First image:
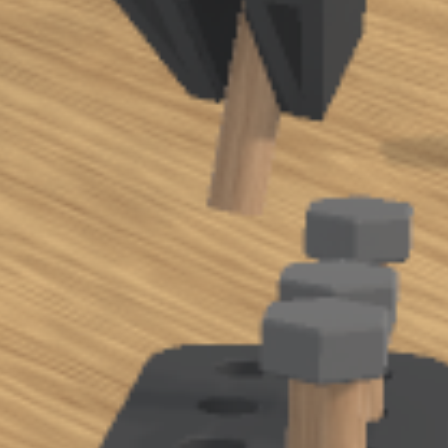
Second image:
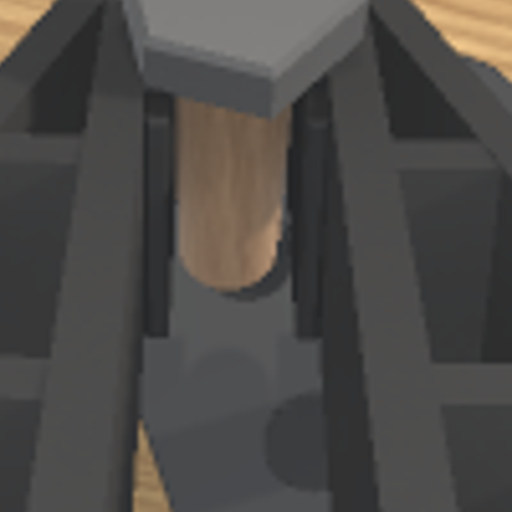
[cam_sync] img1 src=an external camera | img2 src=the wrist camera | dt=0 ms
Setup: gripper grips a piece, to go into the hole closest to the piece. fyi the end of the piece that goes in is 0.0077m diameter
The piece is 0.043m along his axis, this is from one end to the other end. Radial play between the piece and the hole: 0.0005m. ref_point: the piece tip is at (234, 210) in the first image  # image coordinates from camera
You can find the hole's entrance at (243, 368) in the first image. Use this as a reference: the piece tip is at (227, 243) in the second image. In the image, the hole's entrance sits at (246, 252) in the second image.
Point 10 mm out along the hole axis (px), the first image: (244, 298)
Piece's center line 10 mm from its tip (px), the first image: (247, 138)
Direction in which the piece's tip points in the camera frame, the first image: [-0.16, 0.97, 0.15]
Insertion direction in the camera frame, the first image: [0.00, 0.96, 0.27]
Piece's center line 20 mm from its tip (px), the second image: (232, 134)
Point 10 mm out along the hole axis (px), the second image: (238, 229)
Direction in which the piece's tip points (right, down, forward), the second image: [0.00, 0.55, 0.84]
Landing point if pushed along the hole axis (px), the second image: (246, 295)
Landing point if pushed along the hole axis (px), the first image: (231, 374)
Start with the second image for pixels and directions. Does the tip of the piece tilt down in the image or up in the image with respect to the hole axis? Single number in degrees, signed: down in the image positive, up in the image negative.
10
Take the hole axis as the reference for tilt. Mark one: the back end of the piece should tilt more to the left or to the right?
left
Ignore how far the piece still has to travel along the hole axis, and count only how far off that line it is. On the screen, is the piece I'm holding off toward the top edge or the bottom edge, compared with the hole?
bottom
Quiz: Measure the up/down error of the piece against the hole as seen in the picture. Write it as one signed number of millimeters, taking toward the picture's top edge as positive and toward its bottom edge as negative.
-4.0 mm
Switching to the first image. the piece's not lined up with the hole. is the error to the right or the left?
to the left
